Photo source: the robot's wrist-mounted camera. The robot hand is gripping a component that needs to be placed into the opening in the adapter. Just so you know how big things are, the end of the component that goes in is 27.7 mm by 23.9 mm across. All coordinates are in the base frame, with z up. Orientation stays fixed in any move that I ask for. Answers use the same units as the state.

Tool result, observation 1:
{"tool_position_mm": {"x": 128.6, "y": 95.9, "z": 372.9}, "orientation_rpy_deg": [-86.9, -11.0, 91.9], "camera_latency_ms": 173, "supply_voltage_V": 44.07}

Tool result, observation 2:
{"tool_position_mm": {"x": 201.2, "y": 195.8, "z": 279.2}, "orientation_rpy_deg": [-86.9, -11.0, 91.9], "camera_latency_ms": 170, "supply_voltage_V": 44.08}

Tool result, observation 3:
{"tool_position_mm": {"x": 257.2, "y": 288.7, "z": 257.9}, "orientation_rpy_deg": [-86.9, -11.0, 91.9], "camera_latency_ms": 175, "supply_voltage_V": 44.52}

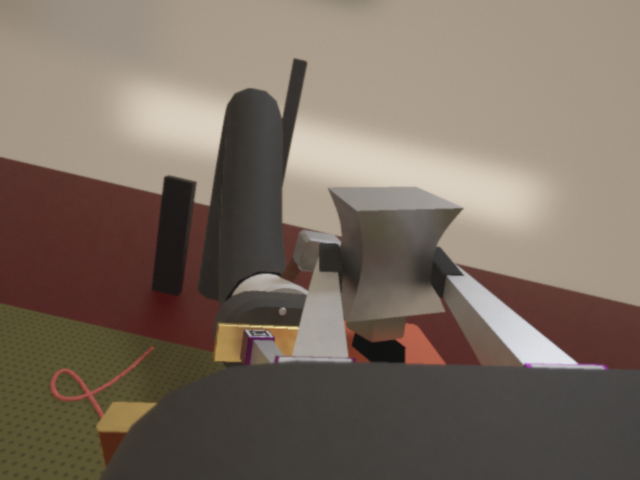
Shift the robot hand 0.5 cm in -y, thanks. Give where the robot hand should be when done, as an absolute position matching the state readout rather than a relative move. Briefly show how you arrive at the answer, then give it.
Now at {"x": 257.2, "y": 288.7, "z": 257.9}
Move by {"x": 0.0, "y": -5.0, "z": 0.0}
x: 257.2 + 0.0 = 257.2
y: 288.7 - 5.0 = 283.7
z: 257.9 + 0.0 = 257.9
Answer: {"x": 257.2, "y": 283.7, "z": 257.9}

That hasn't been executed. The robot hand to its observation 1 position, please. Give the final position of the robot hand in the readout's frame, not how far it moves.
{"x": 128.6, "y": 95.9, "z": 372.9}

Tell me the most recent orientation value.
[-86.9, -11.0, 91.9]
